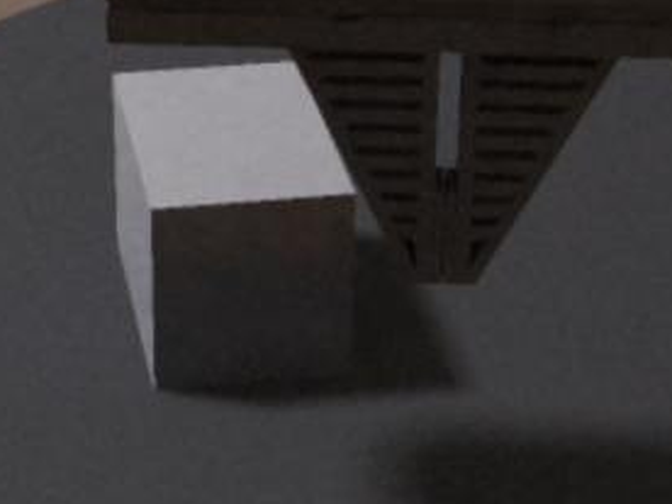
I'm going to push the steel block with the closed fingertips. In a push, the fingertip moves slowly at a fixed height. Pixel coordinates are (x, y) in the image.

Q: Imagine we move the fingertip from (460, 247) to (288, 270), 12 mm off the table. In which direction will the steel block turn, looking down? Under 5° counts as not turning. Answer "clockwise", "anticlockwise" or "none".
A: clockwise
